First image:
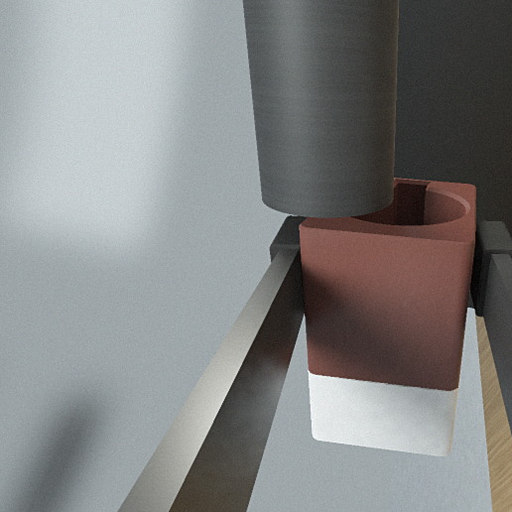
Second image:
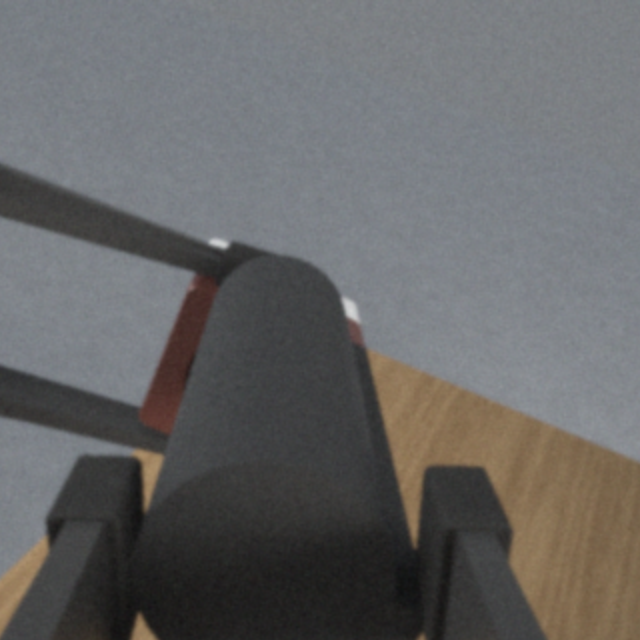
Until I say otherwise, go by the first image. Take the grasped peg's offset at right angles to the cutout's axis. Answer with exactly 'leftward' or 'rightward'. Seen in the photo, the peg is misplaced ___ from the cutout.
leftward
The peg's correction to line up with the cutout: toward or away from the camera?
Toward
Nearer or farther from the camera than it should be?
farther
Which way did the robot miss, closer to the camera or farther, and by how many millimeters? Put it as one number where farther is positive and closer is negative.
+3.0 mm
